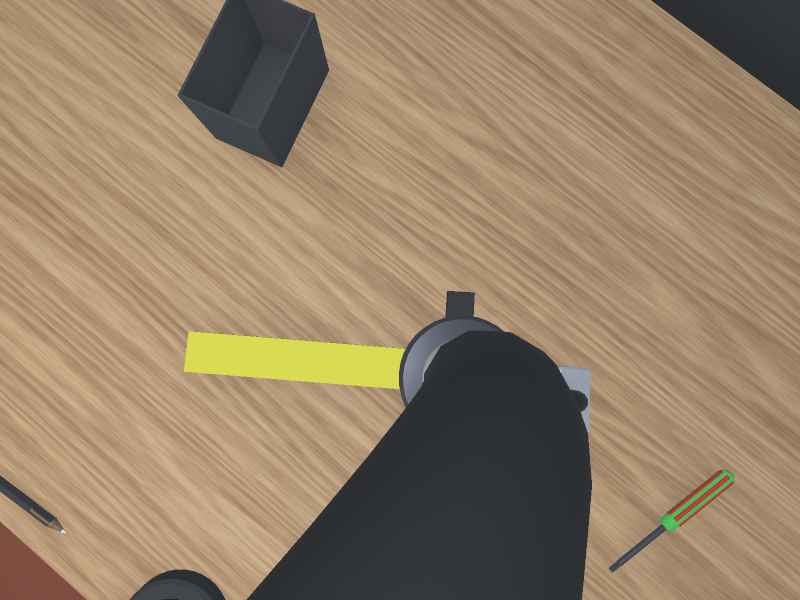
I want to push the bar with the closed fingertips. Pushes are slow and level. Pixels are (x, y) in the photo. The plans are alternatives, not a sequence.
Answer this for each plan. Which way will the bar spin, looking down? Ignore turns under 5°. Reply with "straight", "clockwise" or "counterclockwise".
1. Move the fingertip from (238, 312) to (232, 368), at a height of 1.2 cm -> counterclockwise
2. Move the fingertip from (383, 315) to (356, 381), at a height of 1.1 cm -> clockwise
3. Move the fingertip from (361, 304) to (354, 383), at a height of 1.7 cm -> clockwise
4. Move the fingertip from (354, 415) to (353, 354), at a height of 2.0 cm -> counterclockwise
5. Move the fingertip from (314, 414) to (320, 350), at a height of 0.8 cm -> counterclockwise
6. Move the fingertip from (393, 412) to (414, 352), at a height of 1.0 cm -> counterclockwise
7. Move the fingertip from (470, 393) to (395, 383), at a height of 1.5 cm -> straight
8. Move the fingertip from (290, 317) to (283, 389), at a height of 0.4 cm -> counterclockwise
